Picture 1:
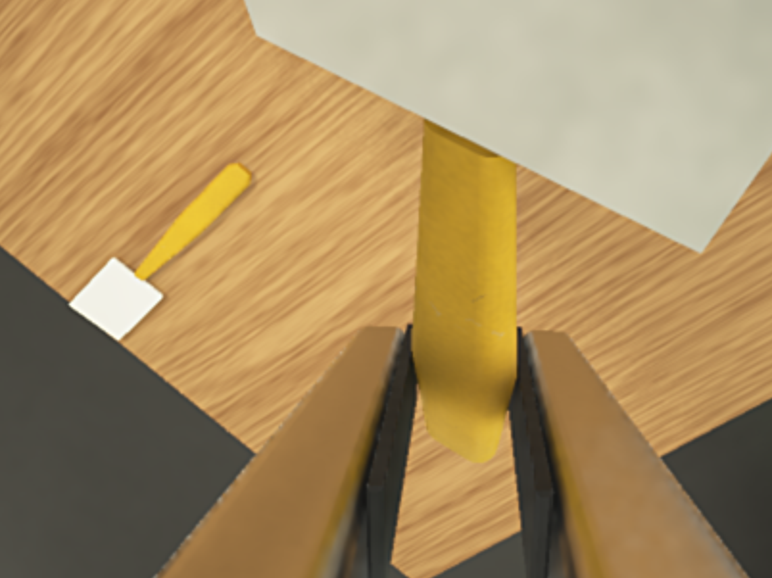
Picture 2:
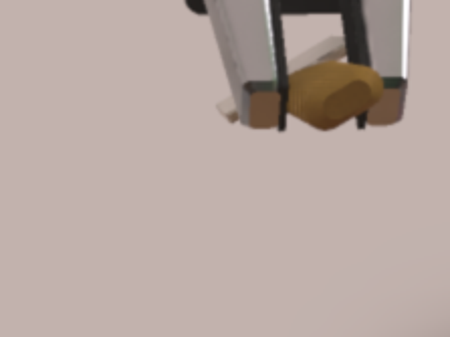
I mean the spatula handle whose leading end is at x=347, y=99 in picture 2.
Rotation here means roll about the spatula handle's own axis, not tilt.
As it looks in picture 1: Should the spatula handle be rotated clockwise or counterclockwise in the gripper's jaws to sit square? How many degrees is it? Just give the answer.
counterclockwise, 30 deg
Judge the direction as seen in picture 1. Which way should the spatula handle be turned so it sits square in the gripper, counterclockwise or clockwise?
counterclockwise
